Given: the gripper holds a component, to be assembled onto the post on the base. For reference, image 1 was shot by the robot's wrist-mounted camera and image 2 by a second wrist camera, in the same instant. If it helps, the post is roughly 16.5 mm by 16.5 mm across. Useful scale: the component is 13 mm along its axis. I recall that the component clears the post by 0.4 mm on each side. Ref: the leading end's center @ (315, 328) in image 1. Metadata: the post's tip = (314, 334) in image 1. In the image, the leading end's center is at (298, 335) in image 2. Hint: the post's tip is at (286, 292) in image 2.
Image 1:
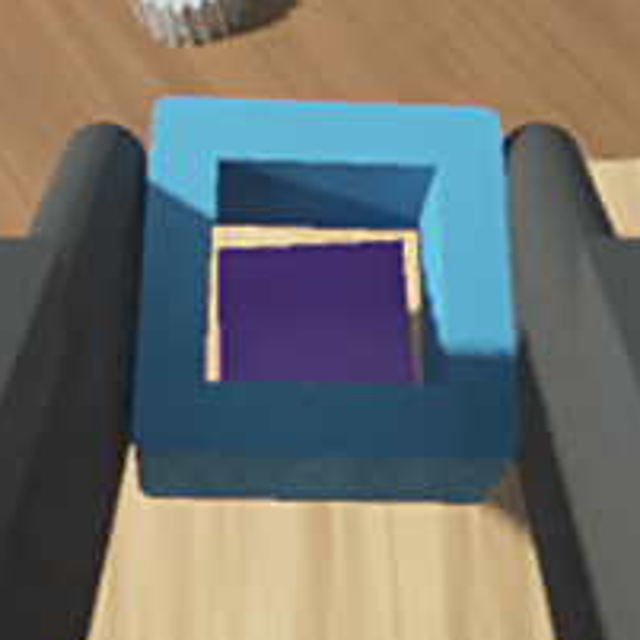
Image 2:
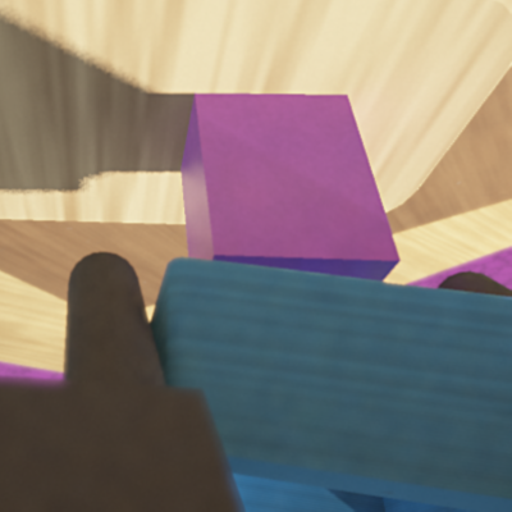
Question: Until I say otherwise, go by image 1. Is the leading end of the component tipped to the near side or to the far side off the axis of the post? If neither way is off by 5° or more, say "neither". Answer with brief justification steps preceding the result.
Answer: Leading end at (315, 328)
10 mm back along its center line: (324, 284)
If it were straight, that would be at (314, 282)
The difference has a component of 2.0 px to the near side
At about 12.42 px/mm, that's 2.0 / 12.42 = 0.2 mm
Its rear end leans asin(0.2 / 10) = 1° that way, so its leading end points to the far side
Answer: neither

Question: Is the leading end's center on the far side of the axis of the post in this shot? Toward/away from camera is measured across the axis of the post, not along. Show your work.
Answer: Image 1: leading end at (315, 328), post at (314, 334)
Image 2: leading end at (298, 335), post at (286, 292)
Let g be the gap along the axis, d the offset away from image 1's camera, and s the offset to the right in image 1
s ≈ 0.1 mm
In image 1 it looks 0.4 mm out along the axis: 0.34 g + 0.94 d = 0.4
In image 2 it looks 3.9 mm out along the axis: 0.94 g + 0.33 d - 0.11 s = 3.9
Solving: g = 4.6 mm, d = -1.2 mm
Answer: No

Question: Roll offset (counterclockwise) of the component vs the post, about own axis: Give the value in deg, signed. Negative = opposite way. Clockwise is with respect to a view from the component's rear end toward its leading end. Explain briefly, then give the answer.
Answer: Across its leading end, its midline runs from (146, 324) to (481, 333)
Matched to the post, that would run from (146, 332) to (481, 325)
So it's rolled about 3° clockwise
Answer: -3

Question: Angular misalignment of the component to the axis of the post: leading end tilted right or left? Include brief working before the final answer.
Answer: Leading end at (315, 328)
10 mm back along its center line: (324, 284)
If it were straight, that would be at (314, 282)
The difference has a component of 9.6 px right
At about 13.01 px/mm, that's 9.6 / 13.01 = 0.7 mm
Its rear end leans asin(0.7 / 10) = 4° that way, so its leading end points left
Answer: Left
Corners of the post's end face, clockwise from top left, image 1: (216, 247), (403, 238), (419, 426), (218, 436)
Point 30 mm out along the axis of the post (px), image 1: (312, 180)
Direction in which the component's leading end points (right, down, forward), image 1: [-0.07, 0.54, 0.84]
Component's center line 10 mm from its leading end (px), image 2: (313, 459)
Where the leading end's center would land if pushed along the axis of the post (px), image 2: (288, 287)
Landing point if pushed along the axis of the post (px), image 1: (315, 348)

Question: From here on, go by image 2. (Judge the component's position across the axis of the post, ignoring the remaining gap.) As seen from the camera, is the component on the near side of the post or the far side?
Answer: near

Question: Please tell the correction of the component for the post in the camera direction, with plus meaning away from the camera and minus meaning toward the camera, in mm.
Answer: +1.2 mm
